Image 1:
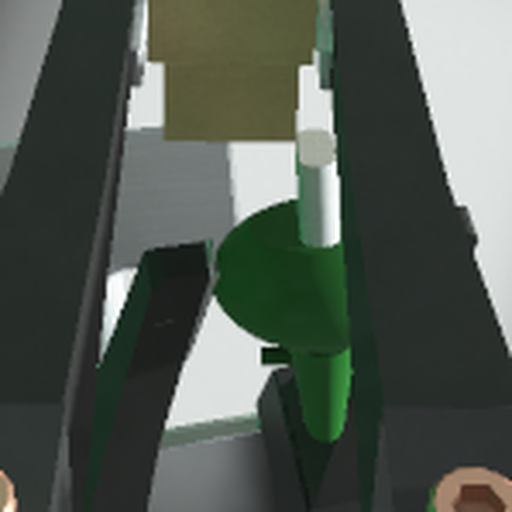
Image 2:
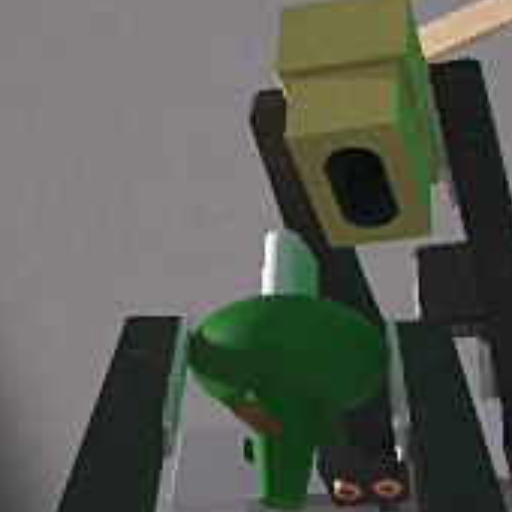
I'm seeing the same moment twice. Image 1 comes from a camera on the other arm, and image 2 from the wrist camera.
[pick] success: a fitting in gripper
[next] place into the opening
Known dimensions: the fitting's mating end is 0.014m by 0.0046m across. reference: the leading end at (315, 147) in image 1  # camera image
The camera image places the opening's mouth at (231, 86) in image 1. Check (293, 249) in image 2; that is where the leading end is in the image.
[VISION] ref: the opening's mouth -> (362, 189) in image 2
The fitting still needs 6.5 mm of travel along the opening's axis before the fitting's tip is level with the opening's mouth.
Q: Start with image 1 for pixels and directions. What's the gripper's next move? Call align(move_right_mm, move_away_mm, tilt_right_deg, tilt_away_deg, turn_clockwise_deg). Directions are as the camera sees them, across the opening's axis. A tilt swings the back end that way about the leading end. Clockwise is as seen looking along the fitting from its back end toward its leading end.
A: align(-10.5, 2.6, -4, 14, 0)

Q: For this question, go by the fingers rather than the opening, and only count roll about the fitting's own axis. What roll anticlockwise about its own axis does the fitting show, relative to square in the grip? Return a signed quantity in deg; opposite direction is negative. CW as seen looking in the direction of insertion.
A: 16.6

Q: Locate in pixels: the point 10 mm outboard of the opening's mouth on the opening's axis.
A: (229, 156)

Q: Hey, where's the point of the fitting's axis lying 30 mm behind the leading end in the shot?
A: (322, 379)

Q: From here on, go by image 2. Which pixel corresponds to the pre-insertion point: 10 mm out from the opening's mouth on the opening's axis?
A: (360, 247)

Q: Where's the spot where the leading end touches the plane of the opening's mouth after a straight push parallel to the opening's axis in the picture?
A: (295, 212)

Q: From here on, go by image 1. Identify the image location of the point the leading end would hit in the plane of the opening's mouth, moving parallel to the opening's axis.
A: (317, 100)

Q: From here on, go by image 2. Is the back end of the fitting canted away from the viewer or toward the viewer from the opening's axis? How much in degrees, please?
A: away, 14.2°

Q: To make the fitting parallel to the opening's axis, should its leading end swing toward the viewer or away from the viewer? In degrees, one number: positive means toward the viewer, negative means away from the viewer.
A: -14.2

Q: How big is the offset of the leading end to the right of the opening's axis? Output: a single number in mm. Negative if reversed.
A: -9

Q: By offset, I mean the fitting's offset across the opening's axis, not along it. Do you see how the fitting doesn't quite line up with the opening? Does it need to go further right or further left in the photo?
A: It needs to go further right.
